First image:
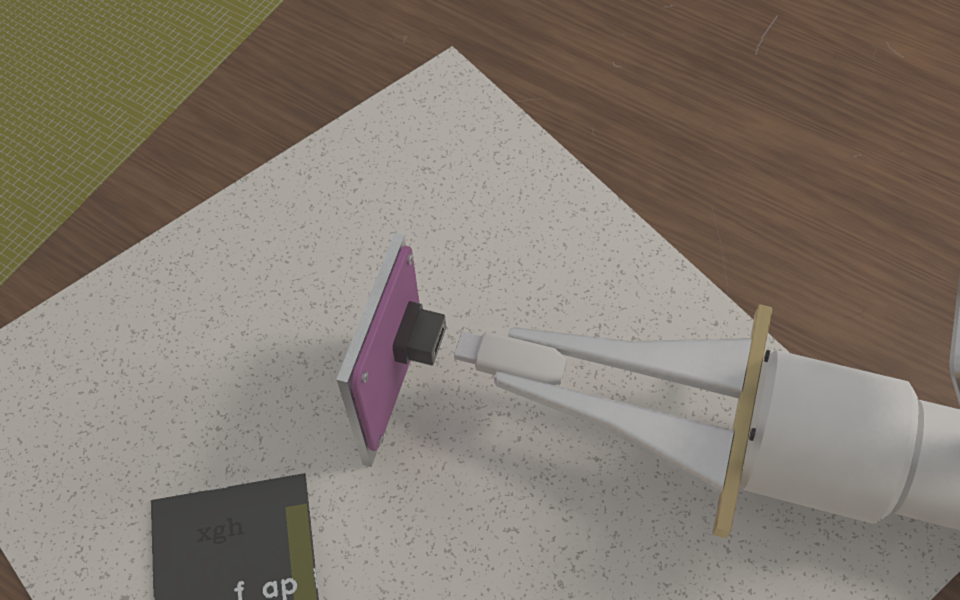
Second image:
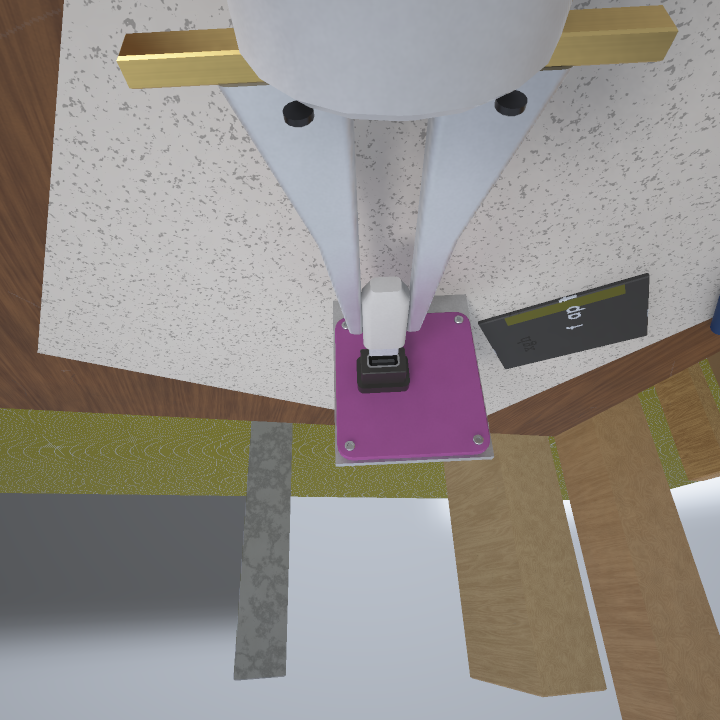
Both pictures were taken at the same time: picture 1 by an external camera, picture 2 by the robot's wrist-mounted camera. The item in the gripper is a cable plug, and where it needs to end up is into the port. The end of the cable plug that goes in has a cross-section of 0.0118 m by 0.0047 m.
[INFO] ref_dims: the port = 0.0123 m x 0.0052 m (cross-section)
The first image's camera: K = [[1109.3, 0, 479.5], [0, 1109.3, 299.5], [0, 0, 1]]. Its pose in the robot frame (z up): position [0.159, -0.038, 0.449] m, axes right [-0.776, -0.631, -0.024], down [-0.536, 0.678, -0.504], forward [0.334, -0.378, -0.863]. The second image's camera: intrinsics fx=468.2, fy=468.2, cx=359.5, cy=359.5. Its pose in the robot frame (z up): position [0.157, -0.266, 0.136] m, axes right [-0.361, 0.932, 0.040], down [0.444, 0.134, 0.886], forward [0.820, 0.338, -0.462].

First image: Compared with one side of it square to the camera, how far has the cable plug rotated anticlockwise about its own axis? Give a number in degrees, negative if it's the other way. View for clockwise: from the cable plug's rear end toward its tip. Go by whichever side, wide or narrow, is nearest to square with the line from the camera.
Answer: -26
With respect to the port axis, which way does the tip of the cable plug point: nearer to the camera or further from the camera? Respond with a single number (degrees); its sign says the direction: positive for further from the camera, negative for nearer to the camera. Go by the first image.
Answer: 0
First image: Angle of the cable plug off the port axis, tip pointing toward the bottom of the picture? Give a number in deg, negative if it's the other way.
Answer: 0
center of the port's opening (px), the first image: x=439, y=340
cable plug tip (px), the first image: x=457, y=345
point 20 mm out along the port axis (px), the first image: x=485, y=351
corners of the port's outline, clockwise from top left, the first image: x=443, y=324, x=443, y=330, x=435, y=355, x=434, y=350
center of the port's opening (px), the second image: x=383, y=360
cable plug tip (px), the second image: x=383, y=350
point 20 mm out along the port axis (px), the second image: x=384, y=336
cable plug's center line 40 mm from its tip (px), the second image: x=385, y=293
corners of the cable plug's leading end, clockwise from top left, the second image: x=368, y=346, x=397, y=345, x=398, y=355, x=369, y=356
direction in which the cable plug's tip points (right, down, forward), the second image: [0.03, 0.46, 0.89]
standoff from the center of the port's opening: 8.1 mm
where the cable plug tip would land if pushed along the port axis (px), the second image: x=383, y=360
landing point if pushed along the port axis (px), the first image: x=439, y=340
